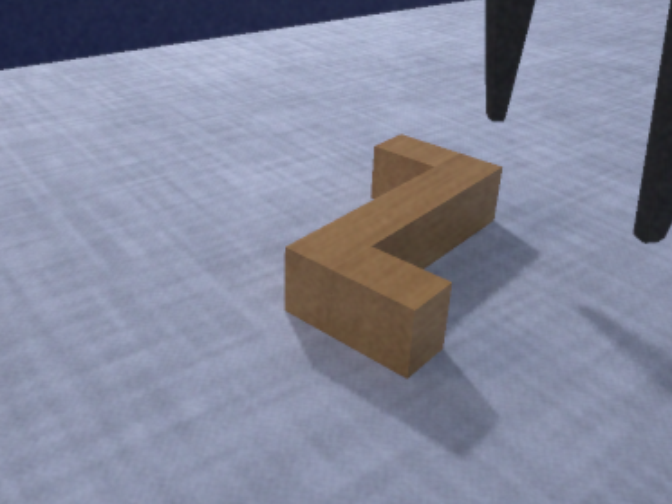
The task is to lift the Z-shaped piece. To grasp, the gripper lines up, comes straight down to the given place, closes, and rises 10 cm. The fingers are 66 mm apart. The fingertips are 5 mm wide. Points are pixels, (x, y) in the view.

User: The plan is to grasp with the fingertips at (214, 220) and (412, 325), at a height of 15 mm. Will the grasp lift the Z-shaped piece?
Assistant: No
